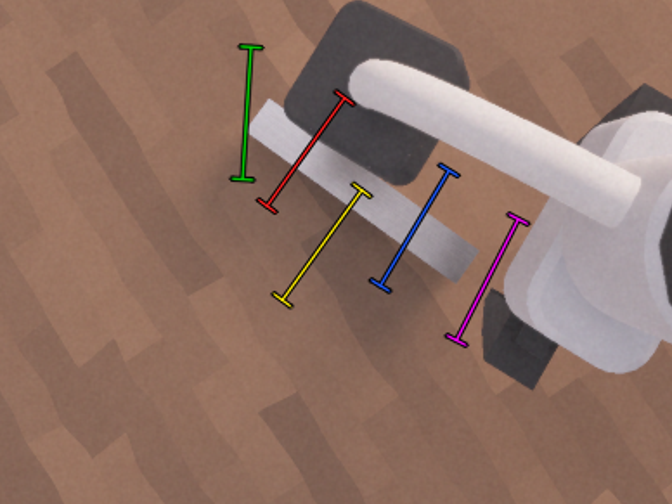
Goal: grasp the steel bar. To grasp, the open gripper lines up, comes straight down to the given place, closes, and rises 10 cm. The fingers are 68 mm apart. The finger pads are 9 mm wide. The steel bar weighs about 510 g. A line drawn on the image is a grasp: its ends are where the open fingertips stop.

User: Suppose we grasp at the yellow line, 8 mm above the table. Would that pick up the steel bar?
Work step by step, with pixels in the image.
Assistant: Open fingertips: (282, 300) and (361, 190)
Way in: a finger hits the steel bar at (371, 192).
Answer: No
